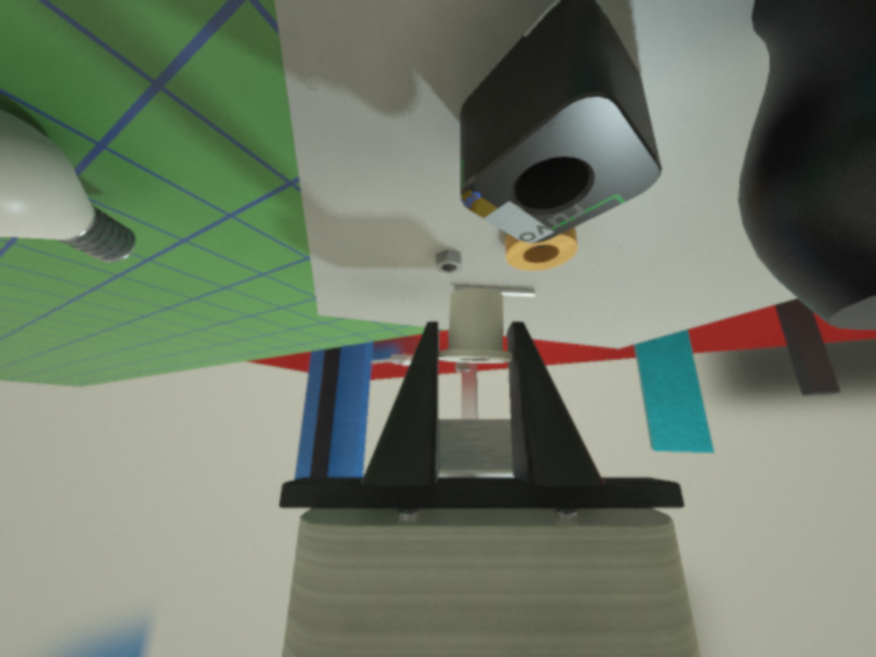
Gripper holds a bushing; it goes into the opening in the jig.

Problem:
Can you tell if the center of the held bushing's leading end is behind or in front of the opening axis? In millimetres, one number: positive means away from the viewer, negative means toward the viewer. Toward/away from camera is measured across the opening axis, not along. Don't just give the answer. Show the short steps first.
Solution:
Leading end at [476, 296], opening at [551, 189]
Gap along the axis ≈ 18.6 mm
Pushed straight in, it lands at [475, 245]
Its miss has a component of 45.7 px away from the viewer
Scale that way ≈ 2.07 px/mm
Offset = 45.7 / 2.07 = 22.1 mm
=> +22.1
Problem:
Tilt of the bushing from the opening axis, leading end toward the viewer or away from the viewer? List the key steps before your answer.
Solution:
If it were straight, the bushing would be seen about 66° from end-on
It's seen about 74° from end-on
Its back end leans 74 - 66 = 8° away from the viewer, so its leading end points toward the viewer
=> toward
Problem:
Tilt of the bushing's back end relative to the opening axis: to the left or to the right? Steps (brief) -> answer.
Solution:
Leading end at [476, 296]
20 mm back along its center line: [475, 358]
If it were straight, that would be at [477, 357]
The difference has a component of 3.5 px to the left
At about 3.23 px/mm, that's 3.5 / 3.23 = 1.1 mm
Its back end leans asin(1.1 / 20) = 3° that way, so its leading end points to the right
=> left
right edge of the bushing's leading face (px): [503, 295]
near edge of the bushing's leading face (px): [472, 288]
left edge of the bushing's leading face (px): [450, 297]
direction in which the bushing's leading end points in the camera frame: [0.03, -0.99, 0.15]
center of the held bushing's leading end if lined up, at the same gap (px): [557, 252]
